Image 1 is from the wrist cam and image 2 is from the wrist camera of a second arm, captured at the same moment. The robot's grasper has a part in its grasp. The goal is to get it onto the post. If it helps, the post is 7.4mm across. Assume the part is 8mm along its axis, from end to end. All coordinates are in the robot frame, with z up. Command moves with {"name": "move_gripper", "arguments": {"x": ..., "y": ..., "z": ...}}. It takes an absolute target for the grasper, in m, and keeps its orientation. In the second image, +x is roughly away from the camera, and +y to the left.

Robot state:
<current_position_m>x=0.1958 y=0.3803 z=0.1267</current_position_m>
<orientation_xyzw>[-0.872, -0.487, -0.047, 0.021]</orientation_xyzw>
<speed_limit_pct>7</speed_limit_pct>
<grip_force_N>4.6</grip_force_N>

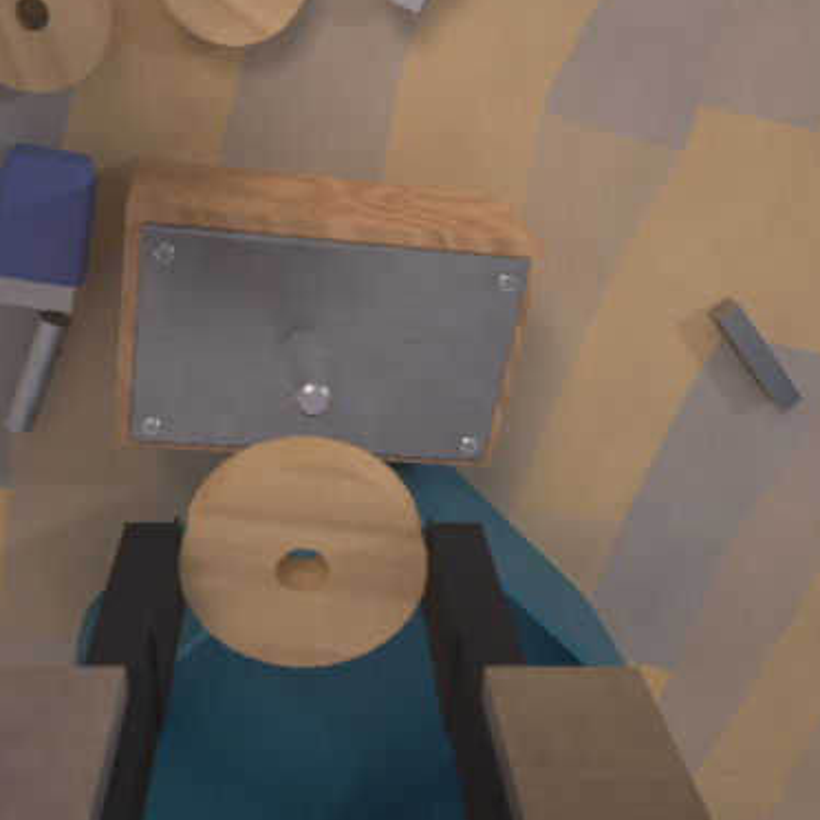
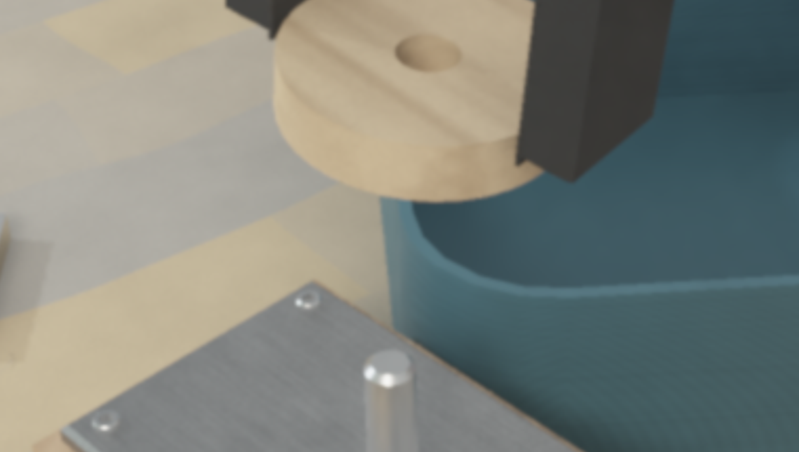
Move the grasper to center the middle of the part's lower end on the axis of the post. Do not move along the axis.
{"name": "move_gripper", "arguments": {"x": 0.2001, "y": 0.3860, "z": 0.1267}}
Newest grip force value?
4.6 N
